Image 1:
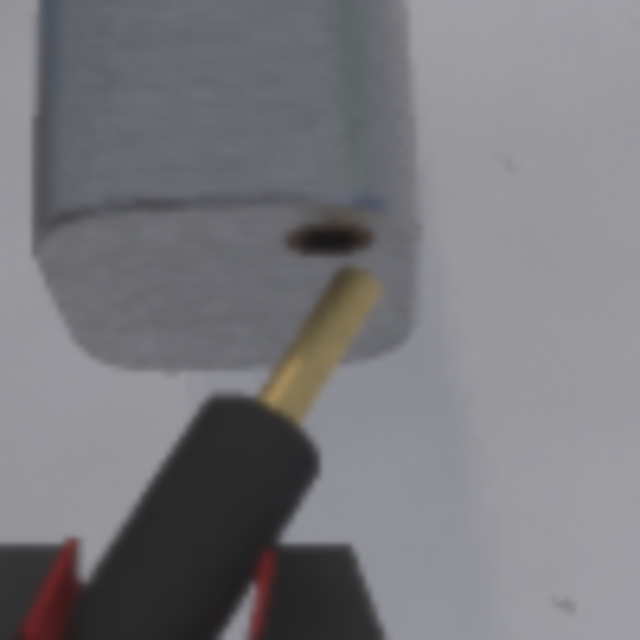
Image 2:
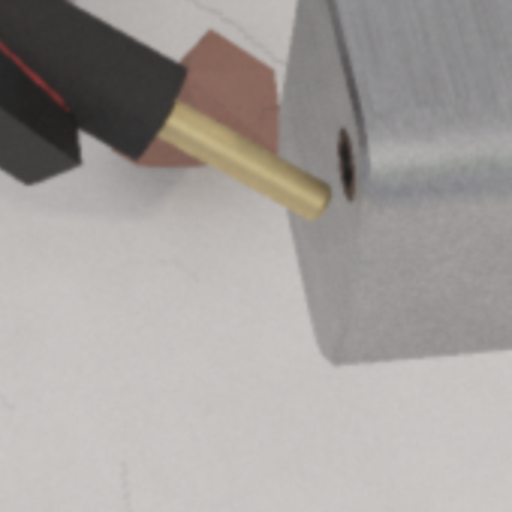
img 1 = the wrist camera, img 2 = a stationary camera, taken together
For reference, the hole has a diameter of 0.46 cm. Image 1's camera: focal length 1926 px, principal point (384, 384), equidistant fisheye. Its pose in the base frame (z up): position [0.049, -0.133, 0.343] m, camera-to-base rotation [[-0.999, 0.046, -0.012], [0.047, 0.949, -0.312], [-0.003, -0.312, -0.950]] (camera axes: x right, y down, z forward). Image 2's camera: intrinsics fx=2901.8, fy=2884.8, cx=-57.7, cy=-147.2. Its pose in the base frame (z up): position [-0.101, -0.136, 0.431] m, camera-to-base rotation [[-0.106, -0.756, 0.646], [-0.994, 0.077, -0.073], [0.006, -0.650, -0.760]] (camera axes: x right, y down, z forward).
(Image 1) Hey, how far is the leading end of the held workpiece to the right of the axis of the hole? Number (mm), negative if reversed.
2.4
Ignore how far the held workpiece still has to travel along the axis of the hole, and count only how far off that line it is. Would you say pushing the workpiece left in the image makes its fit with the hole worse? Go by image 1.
No
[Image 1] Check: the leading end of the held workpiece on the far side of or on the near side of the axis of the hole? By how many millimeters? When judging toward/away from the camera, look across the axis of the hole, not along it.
3.1 mm to the far side
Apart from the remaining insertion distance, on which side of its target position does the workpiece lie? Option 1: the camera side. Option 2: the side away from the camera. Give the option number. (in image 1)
2
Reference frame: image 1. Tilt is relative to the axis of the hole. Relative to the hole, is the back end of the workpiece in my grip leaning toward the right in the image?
No
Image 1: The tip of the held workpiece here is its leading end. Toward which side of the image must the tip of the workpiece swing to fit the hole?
Left
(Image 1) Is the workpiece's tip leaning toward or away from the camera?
It's leaning away from the camera.
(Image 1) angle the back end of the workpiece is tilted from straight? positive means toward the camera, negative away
+21°
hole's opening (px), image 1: (328, 239)
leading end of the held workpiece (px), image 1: (360, 279)
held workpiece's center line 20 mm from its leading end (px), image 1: (247, 460)
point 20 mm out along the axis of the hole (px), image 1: (338, 482)
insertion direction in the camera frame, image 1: [-0.05, -0.95, 0.31]
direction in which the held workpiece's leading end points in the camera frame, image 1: [0.42, -0.71, 0.57]
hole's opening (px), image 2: (346, 164)
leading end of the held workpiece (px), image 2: (324, 205)
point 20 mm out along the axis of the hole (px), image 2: (139, 182)
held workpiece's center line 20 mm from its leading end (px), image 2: (143, 104)
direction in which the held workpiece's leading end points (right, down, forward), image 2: [0.87, 0.49, 0.01]
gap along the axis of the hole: 2.3 mm
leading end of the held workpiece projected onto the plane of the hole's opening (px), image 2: (348, 203)
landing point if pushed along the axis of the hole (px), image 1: (359, 253)
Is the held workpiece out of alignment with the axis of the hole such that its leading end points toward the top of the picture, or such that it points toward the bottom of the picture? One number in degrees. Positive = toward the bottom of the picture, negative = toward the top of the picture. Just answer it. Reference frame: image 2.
34
